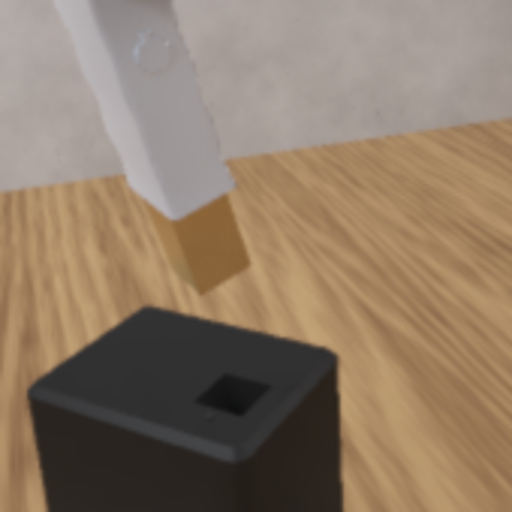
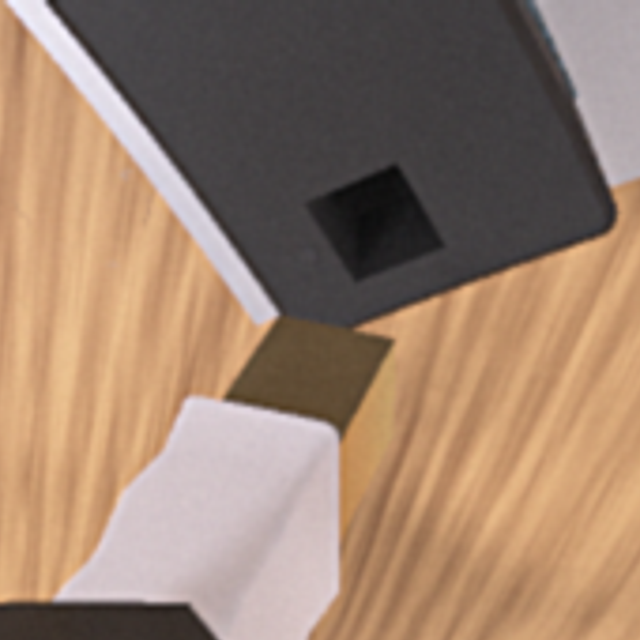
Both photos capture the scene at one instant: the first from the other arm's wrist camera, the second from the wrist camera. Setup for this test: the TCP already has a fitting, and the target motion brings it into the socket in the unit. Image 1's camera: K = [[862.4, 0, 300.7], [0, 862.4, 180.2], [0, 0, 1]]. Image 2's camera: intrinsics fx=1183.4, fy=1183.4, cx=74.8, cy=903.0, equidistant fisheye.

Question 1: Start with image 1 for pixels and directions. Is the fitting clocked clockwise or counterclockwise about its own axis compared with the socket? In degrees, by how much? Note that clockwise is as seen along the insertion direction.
Clockwise, 29°
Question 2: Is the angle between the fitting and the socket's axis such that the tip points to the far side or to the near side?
Far side
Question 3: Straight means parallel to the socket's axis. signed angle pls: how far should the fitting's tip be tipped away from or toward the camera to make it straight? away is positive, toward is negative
-10°
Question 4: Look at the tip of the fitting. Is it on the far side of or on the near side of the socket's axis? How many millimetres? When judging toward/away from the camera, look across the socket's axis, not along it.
Near side, 3.1 mm
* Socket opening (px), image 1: [233, 394]
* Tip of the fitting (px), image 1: [212, 269]
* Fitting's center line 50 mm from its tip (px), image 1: [121, 27]
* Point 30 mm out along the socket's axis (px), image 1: [222, 260]
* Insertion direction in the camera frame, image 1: [0.04, 0.94, 0.33]
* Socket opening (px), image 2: [375, 224]
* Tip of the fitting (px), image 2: [338, 372]
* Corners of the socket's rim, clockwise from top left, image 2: [303, 203], [397, 162], [446, 247], [355, 283]
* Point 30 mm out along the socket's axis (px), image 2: [372, 359]
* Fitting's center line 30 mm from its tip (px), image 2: [217, 584]
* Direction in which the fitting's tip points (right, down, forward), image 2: [0.45, -0.82, 0.36]
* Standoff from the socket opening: 29.7 mm
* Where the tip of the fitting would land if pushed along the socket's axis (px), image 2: [347, 237]
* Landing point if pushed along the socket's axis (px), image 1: [223, 403]
